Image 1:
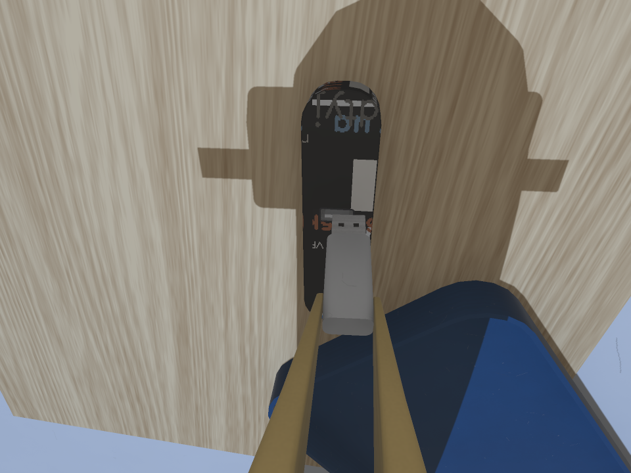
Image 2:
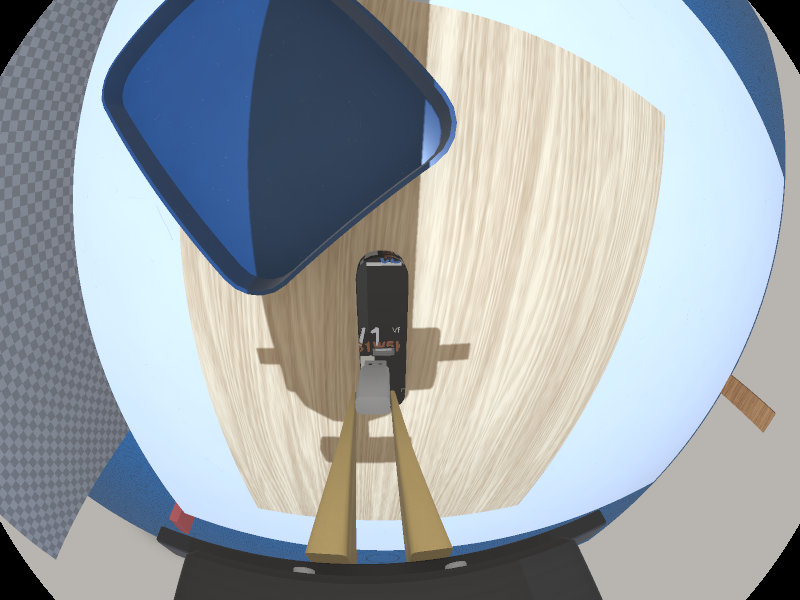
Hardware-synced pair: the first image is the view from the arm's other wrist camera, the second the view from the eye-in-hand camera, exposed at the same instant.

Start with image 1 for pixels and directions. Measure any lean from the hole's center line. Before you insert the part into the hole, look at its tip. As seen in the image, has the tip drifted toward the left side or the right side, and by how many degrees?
The left side, 3 degrees
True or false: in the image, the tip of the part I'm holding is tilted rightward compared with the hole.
False
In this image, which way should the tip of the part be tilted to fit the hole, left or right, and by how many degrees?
Right, 3 degrees
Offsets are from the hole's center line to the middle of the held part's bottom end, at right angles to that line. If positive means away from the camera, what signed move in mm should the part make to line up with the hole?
+3 mm
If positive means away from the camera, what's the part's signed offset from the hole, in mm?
-3 mm
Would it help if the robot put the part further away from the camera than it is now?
Yes
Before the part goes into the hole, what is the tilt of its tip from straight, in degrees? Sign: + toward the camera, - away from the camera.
+12°
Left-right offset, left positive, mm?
-5 mm
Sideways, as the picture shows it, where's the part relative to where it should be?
Too far right
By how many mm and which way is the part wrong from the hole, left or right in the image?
5 mm right
